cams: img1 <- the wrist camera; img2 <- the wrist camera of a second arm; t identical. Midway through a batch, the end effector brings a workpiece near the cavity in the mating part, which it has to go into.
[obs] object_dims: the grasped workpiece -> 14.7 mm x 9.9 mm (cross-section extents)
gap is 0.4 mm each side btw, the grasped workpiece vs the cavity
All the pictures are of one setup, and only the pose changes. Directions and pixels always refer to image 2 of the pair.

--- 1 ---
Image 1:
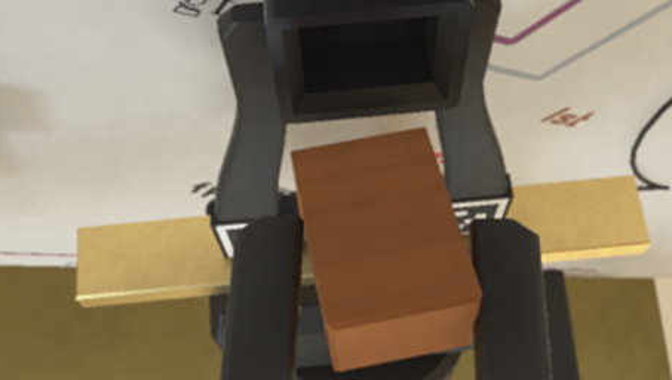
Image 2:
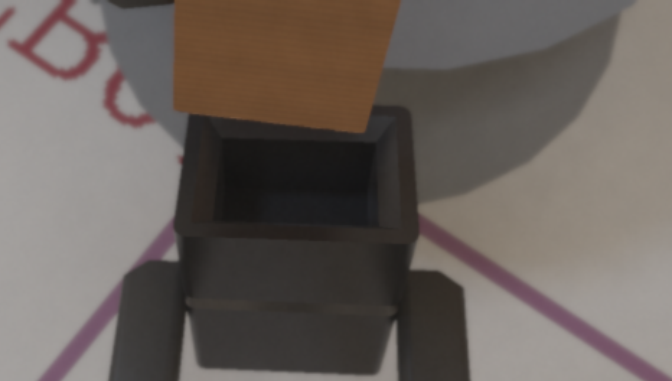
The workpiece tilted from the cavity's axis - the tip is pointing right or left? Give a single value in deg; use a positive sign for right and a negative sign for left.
-6

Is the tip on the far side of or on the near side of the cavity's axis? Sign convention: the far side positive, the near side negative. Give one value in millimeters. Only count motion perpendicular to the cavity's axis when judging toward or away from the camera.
-2.5

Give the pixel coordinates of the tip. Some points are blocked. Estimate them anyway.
[271, 87]

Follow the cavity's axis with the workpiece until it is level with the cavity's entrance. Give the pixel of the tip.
[270, 186]

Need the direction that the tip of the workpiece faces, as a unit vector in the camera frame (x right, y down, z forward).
[-0.10, 0.56, 0.82]

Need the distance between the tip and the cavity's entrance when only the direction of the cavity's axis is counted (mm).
11.5 mm

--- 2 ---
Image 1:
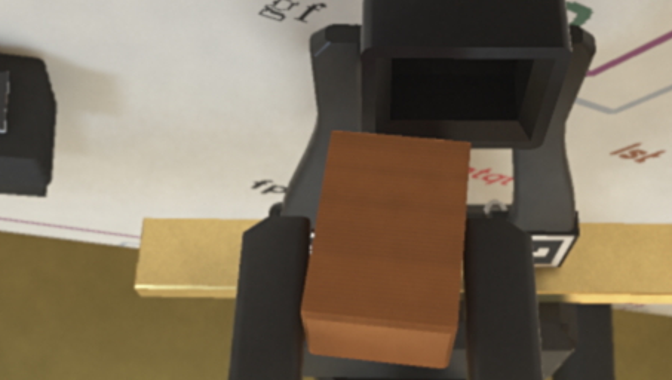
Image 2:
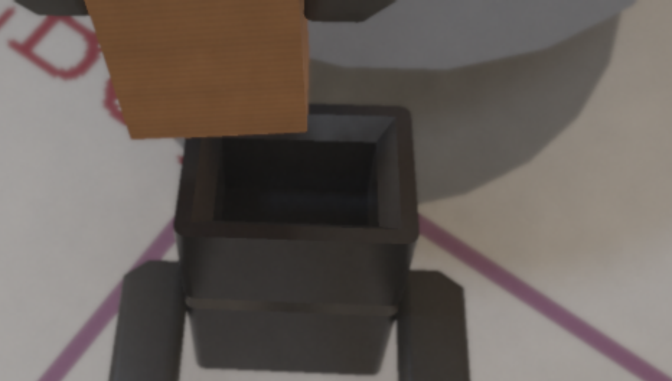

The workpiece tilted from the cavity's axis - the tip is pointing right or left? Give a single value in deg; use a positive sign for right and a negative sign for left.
6

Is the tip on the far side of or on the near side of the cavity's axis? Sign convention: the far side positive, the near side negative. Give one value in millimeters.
0.2

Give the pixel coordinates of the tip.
[223, 99]

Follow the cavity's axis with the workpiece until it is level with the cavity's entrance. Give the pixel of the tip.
[227, 166]

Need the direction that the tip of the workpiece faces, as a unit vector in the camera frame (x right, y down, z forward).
[0.12, 0.51, 0.85]

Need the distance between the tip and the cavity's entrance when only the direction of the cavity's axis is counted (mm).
8.1 mm

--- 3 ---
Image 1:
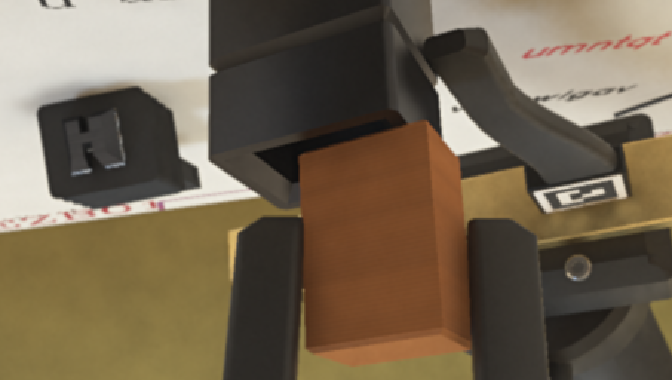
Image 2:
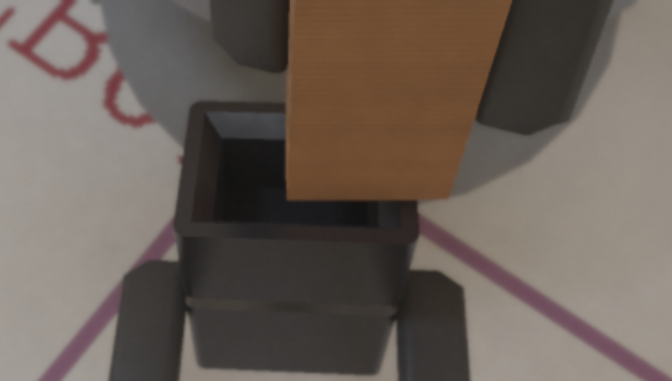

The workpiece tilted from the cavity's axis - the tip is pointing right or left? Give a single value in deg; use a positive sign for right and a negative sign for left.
0

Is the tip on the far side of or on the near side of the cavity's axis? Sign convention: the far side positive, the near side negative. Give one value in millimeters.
1.0

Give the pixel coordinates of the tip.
[363, 163]

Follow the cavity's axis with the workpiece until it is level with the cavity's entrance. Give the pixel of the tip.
[363, 164]

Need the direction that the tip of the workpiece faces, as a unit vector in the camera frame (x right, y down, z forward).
[0.02, 0.49, 0.87]

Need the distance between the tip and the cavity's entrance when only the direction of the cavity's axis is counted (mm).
0.2 mm

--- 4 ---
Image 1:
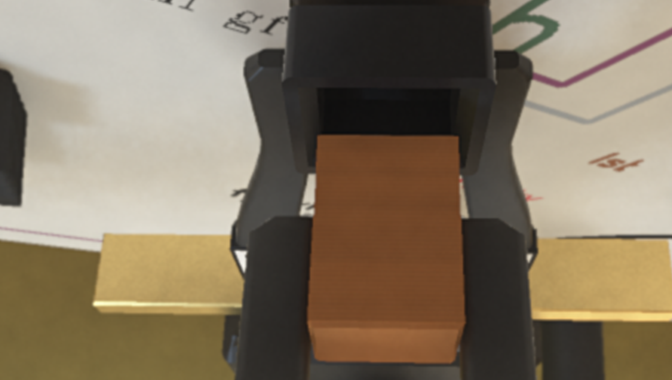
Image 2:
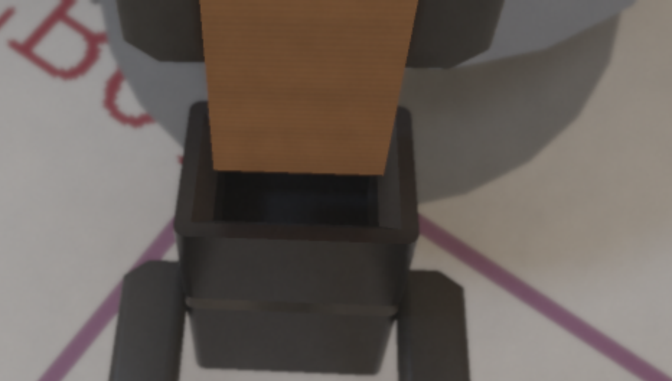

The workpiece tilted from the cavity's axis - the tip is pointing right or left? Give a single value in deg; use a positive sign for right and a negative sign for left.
0

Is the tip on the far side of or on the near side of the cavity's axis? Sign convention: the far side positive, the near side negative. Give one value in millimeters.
0.0

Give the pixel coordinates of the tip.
[299, 135]

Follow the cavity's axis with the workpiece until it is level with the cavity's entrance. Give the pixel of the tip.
[297, 167]

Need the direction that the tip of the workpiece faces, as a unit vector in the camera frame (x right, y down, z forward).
[0.02, 0.49, 0.87]

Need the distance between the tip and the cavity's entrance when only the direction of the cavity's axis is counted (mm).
4.0 mm

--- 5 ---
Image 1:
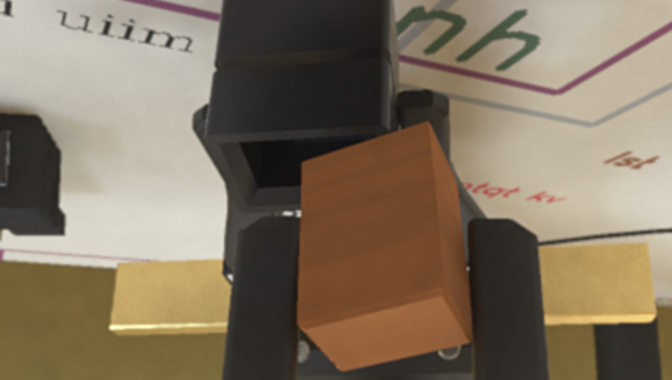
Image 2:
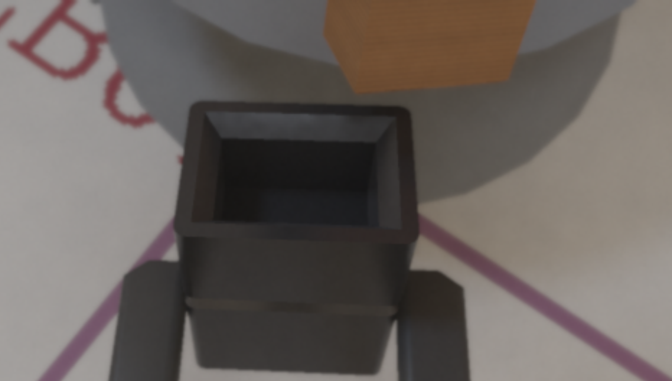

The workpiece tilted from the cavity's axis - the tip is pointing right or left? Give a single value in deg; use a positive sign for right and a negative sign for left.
-2

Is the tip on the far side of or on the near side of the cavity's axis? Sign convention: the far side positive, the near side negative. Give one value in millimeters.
9.3

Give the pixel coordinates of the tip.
[411, 62]

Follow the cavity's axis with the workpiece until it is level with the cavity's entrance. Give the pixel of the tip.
[402, 109]

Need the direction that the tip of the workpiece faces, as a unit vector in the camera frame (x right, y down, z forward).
[-0.05, 0.62, 0.78]

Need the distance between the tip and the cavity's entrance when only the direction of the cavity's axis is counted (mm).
5.6 mm

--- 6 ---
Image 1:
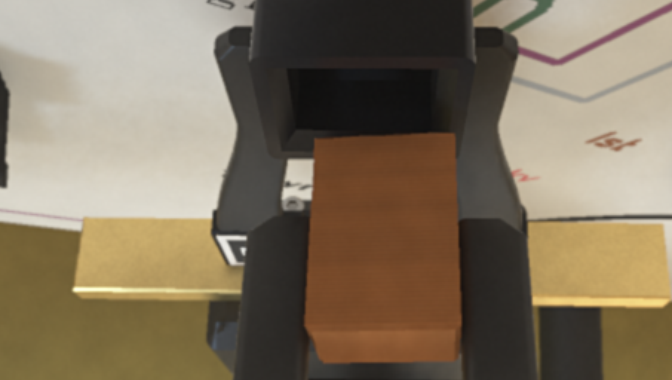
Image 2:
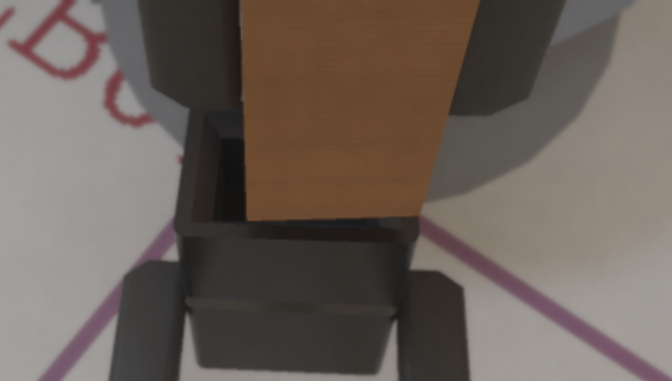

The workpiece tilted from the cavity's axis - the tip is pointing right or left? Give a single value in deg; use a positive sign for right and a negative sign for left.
0

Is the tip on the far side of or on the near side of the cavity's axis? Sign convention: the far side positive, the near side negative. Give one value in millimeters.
-4.0

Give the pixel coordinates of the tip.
[328, 179]

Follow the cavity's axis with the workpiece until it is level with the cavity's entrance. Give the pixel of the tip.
[326, 201]

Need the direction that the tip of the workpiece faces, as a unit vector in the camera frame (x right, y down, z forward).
[0.02, 0.50, 0.87]

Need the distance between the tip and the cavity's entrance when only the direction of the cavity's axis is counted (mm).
3.0 mm
